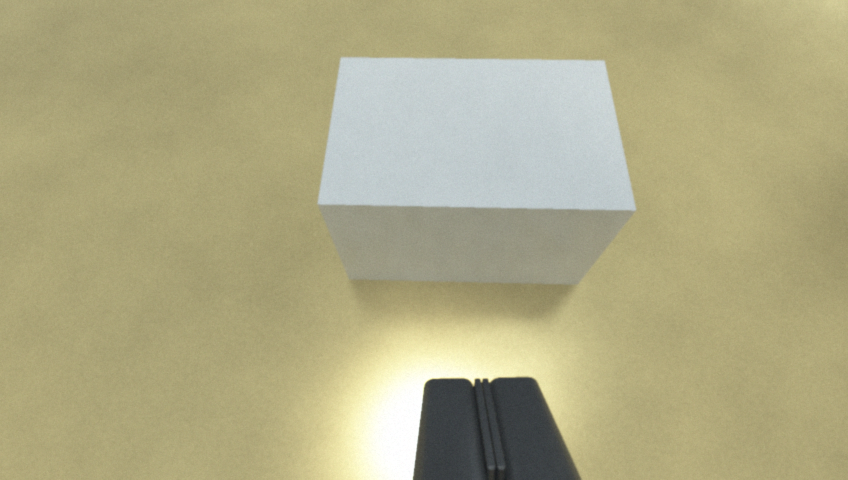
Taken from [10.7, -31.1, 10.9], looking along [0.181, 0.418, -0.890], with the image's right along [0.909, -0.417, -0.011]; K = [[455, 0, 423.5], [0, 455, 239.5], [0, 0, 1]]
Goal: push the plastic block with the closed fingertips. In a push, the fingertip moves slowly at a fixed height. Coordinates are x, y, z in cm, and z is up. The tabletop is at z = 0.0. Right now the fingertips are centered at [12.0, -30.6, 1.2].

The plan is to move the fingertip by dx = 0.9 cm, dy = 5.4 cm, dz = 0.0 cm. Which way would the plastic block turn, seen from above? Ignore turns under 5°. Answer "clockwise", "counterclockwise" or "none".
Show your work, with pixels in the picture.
The push goes from [479, 419] to [409, 194].
In the picture, it goes mostly up.
The center of mass is at [466, 178]. Projected to the push's height, it's at [464, 193].
The push's line passes left of the center of mass.
Pushing up, left of the center of mass, turns it clockwise.
Answer: clockwise
